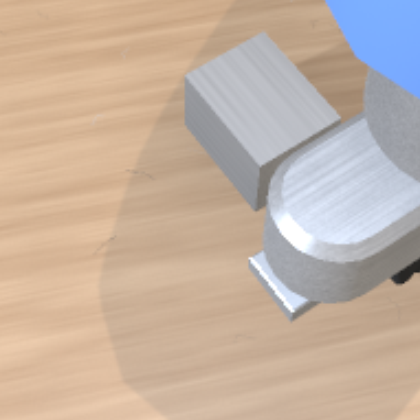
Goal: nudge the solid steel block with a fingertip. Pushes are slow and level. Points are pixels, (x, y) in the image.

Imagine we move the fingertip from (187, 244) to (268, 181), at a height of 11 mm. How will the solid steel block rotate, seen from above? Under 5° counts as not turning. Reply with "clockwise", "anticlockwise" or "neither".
anticlockwise
